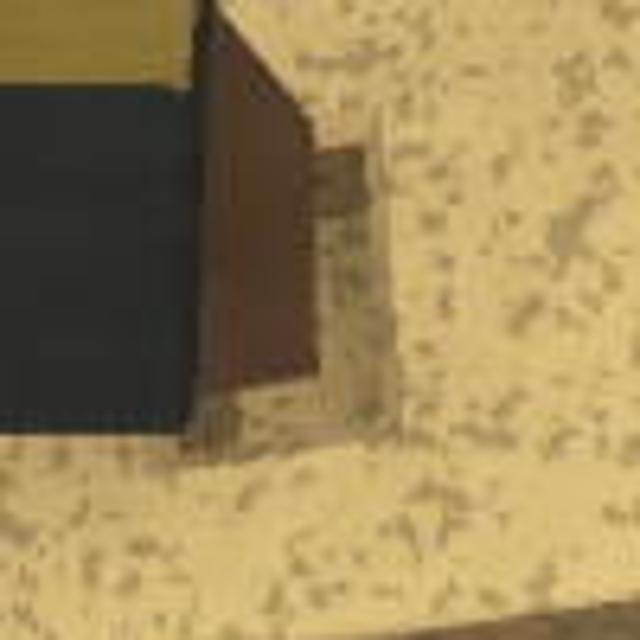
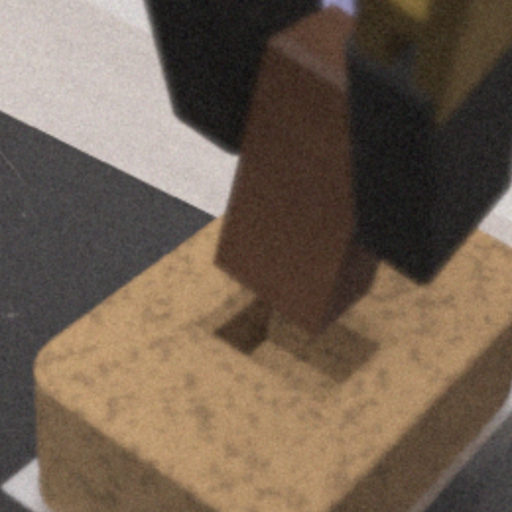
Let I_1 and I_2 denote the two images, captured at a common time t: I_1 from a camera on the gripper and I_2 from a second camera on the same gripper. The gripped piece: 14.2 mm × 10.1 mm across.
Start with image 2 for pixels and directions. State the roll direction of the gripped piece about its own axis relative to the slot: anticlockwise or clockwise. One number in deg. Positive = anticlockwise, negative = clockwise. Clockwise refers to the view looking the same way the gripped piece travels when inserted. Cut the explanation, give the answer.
0

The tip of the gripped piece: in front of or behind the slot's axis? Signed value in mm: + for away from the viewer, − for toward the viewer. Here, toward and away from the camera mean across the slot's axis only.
0.3

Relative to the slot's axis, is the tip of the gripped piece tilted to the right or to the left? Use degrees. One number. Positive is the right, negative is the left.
-7

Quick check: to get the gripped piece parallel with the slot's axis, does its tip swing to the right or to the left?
right
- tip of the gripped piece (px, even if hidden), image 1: [228, 272]
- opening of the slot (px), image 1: [261, 288]
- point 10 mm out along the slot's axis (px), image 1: [190, 225]
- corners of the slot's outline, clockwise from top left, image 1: [154, 173], [354, 132], [375, 411], [168, 447]
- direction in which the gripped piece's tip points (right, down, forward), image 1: [0.42, 0.40, 0.81]
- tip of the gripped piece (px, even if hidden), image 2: [290, 284]
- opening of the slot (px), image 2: [298, 331]
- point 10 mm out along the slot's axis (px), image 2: [307, 265]
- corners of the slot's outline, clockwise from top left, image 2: [212, 324], [275, 273], [383, 337], [323, 394]
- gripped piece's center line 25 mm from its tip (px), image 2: [343, 108]
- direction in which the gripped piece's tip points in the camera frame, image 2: [-0.26, 0.70, 0.66]
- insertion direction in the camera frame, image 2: [-0.14, 0.74, 0.65]
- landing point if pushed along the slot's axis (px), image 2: [284, 327]
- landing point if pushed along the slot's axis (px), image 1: [275, 314]
